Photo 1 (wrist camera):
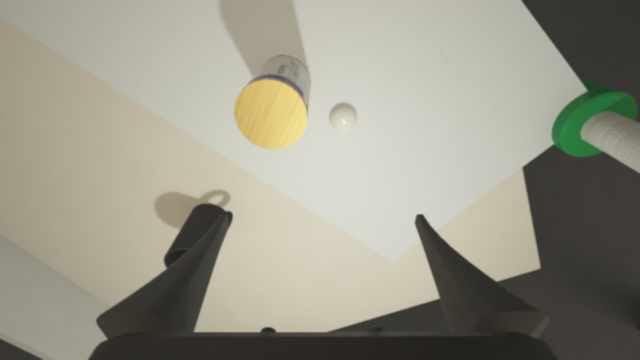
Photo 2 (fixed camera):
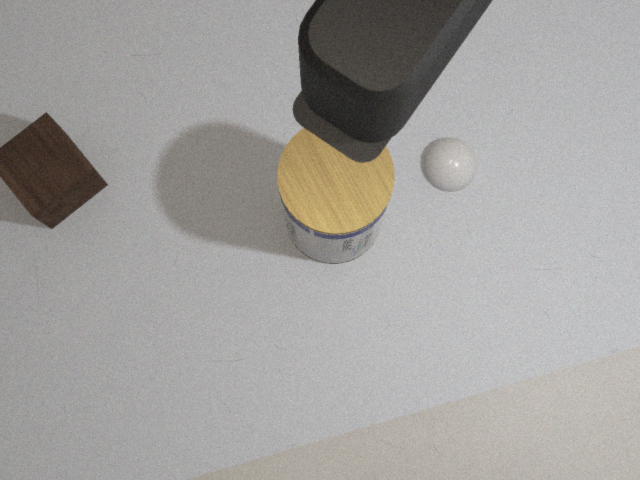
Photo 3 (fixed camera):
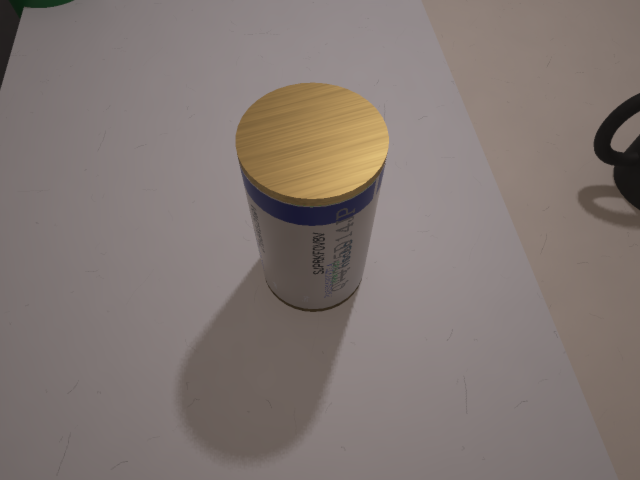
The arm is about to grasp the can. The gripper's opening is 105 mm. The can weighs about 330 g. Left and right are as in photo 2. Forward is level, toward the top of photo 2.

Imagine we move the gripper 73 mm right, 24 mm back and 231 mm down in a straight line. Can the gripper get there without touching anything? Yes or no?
Yes
